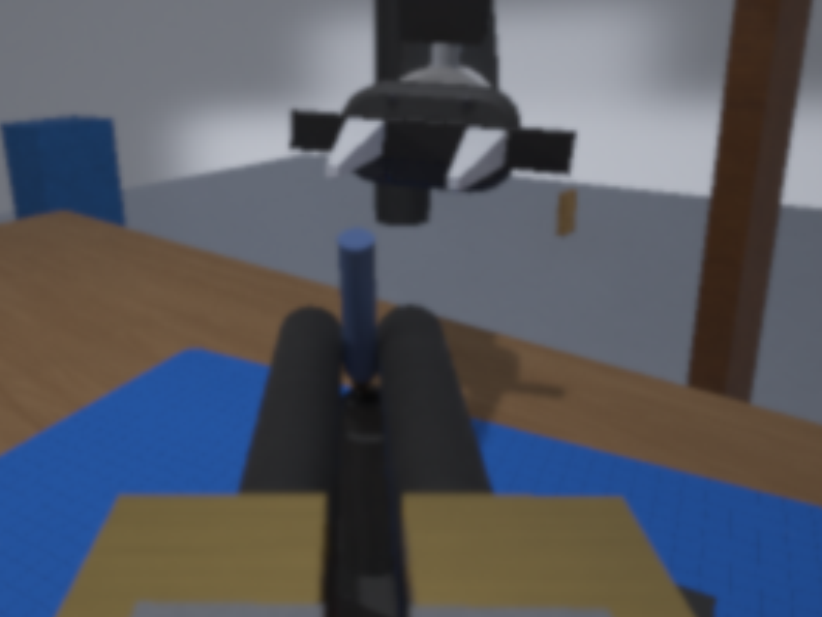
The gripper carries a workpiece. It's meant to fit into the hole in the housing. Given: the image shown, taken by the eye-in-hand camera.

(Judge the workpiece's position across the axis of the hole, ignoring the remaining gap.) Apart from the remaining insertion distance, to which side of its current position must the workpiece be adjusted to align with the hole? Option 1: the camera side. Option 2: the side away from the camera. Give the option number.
1

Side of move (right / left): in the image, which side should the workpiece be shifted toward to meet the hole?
Right

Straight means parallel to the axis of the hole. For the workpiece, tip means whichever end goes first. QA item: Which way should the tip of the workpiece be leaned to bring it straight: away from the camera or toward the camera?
The tip should be leaned 17° toward the camera.
